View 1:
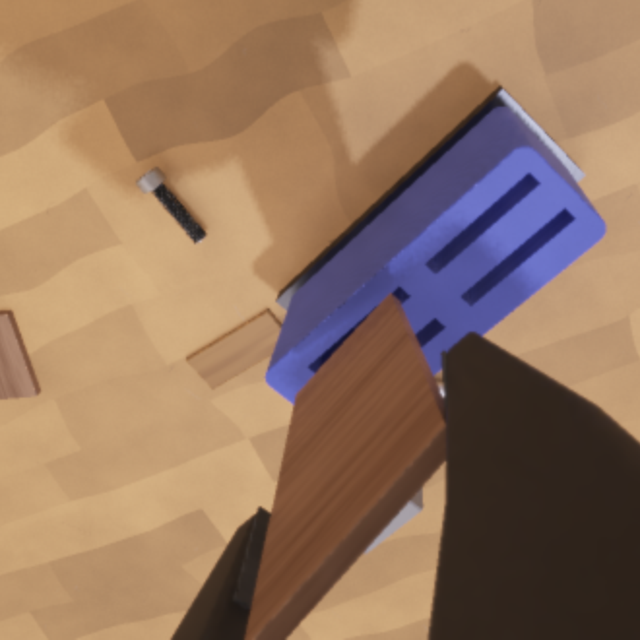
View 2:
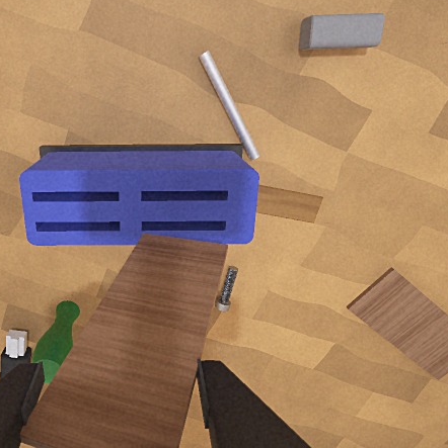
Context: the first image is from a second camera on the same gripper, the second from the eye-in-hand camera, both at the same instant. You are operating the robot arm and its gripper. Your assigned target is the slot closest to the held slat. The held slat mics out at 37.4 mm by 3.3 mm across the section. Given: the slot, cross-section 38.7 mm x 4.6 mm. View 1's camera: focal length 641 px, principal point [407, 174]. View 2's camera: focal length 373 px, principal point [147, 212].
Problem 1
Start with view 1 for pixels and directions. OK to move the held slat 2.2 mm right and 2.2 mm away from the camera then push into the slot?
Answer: Not yet. Swing the held slat's rear end 3° left and 21° away from the camera, pivoting on its leading end. Then make that move, and guide it straight in.
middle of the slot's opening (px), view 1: [357, 332]
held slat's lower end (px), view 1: [347, 346]
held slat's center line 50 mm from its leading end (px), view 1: [350, 415]
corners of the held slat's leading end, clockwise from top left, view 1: [390, 292], [399, 300], [304, 402], [295, 394]
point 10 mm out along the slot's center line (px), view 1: [355, 353]
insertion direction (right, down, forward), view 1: [0.00, -0.34, 0.94]
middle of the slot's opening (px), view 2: [183, 225]
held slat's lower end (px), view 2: [184, 241]
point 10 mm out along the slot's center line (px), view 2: [185, 234]
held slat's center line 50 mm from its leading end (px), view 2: [148, 324]
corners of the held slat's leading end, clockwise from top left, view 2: [143, 232], [228, 244], [227, 250], [143, 239]
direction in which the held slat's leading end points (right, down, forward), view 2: [0.32, -0.47, 0.82]
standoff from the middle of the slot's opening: 10.7 mm
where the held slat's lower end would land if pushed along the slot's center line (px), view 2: [182, 232]
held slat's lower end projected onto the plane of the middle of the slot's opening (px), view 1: [351, 324]

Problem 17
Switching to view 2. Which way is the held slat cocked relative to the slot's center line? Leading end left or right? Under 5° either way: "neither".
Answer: right

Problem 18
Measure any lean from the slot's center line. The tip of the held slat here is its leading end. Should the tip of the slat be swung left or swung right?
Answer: It should be swung left.
